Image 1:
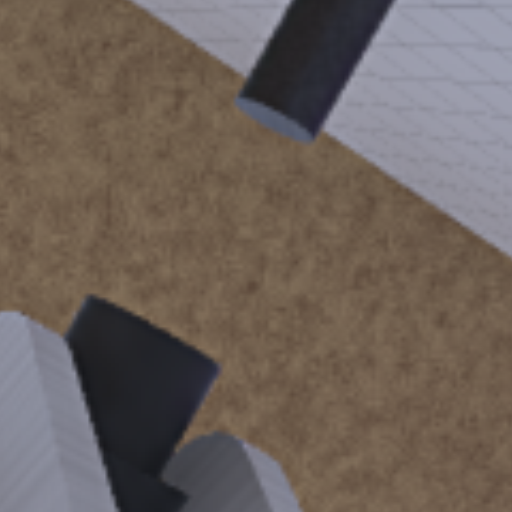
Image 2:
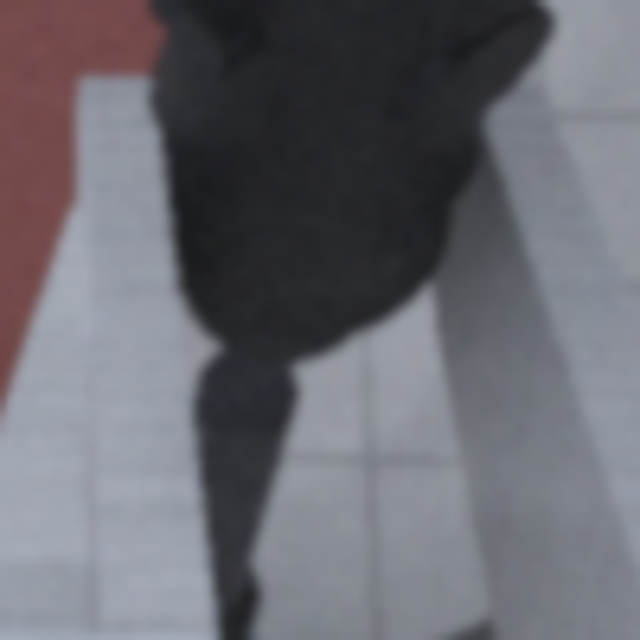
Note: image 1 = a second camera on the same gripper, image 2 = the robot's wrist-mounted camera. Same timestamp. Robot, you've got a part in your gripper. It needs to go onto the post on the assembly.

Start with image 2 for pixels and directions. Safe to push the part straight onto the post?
Yes. It's lined up and straight, so slide it straight on.
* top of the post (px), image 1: (274, 120)
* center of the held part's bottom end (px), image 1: (155, 330)
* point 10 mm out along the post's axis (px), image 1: (212, 229)
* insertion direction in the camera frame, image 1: [0.49, -0.87, -0.09]
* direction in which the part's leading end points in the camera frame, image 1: [0.48, -0.87, -0.09]
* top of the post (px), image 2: (247, 391)
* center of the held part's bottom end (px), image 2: (276, 274)
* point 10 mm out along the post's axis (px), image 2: (261, 334)
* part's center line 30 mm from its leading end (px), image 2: (335, 29)
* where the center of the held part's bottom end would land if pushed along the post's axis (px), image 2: (247, 391)
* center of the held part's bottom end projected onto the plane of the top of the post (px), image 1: (274, 120)
